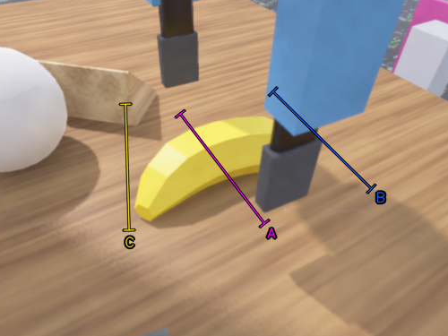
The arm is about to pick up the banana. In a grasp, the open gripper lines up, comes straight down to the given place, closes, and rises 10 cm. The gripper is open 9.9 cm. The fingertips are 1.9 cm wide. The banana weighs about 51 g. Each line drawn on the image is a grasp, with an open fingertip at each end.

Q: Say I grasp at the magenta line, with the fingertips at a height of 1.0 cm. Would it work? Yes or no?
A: Yes
